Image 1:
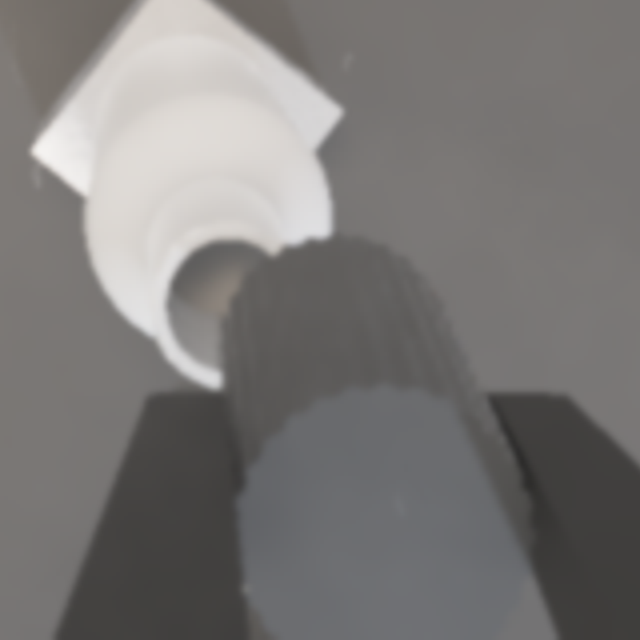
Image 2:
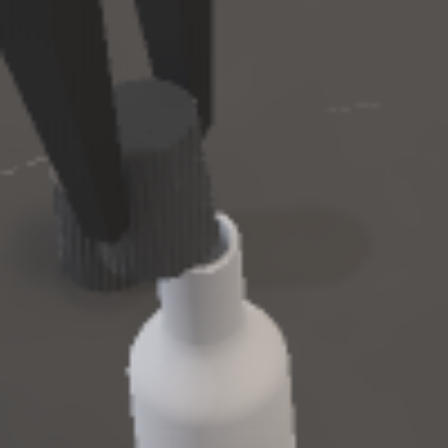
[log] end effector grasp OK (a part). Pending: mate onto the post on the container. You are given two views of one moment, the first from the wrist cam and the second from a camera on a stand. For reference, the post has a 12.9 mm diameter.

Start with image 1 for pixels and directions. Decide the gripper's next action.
Swing the part's tail end 4° to the right and 6° toward the viewer, pivoting on its leading end. Shift the part 0.0068 m to the left and 0.0037 m toward the viewer. Then push it straight on.
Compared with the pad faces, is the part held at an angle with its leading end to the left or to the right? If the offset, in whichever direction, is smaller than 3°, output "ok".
ok
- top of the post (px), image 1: (229,304)
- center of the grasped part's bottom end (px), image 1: (335,350)
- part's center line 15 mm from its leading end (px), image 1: (365,464)
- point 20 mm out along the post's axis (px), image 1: (252,405)
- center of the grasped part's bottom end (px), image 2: (159,239)
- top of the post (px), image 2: (197,240)
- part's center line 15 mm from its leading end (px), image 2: (143,158)
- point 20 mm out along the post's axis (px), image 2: (188,141)
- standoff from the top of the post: 0.0065 m
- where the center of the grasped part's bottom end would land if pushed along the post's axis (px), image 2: (163,271)
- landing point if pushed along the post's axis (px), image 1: (322,321)
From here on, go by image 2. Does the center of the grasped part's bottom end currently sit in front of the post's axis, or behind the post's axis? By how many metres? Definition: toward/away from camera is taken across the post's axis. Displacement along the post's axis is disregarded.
0.0054 m in front
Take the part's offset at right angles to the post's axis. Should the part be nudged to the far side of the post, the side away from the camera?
Yes
